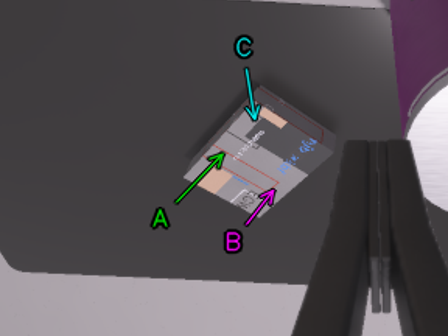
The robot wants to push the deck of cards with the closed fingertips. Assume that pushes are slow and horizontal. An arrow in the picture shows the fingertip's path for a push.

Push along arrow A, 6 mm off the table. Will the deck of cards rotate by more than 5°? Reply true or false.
true
